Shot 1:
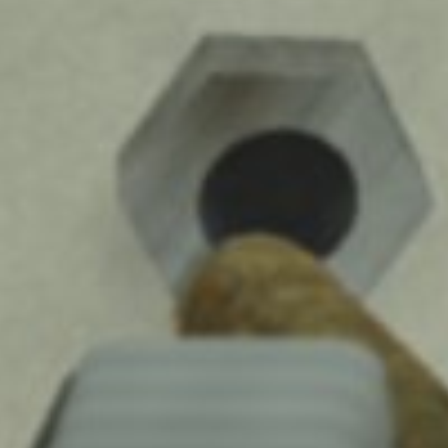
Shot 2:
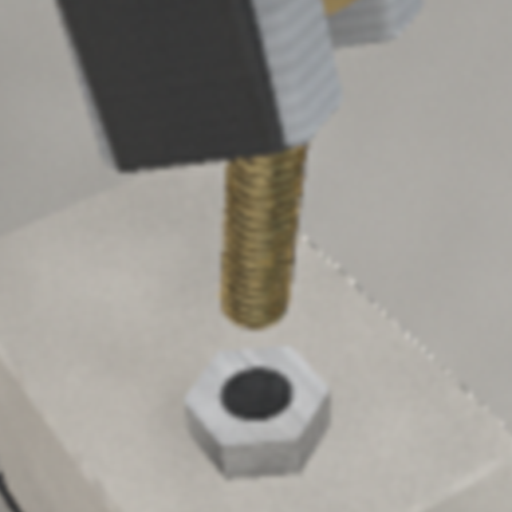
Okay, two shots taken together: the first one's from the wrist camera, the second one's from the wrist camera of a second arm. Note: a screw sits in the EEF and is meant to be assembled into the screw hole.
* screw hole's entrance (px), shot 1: (278, 203)
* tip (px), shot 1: (251, 310)
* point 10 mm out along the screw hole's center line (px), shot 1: (293, 281)
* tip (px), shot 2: (254, 303)
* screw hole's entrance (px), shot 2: (256, 393)
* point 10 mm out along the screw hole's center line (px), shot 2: (250, 332)
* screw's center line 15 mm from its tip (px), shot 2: (261, 219)
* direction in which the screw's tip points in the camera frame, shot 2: [-0.04, 0.56, 0.83]
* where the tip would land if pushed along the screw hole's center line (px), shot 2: (261, 380)
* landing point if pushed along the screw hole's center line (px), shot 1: (237, 209)
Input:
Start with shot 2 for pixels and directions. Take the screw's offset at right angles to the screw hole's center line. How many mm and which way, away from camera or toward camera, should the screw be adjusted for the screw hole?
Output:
2 mm toward the camera.
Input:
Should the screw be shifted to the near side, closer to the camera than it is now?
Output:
Yes
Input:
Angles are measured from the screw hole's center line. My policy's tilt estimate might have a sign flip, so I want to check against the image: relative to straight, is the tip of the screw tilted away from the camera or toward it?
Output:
The tip is tilted away from the camera.
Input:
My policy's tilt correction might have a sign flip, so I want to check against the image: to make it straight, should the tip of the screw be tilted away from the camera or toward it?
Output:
The tip should be tilted toward the camera.
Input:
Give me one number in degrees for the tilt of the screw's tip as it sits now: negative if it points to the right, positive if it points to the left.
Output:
+6°
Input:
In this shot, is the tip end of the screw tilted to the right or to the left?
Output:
It's tilted to the left.
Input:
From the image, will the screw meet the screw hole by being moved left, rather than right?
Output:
Yes
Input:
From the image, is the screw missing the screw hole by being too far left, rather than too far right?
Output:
No
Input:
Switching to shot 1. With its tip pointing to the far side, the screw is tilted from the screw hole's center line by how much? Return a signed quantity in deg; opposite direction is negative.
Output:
10
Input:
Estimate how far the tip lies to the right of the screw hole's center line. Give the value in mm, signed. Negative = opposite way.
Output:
-2
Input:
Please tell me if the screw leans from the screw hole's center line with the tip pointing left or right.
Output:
left
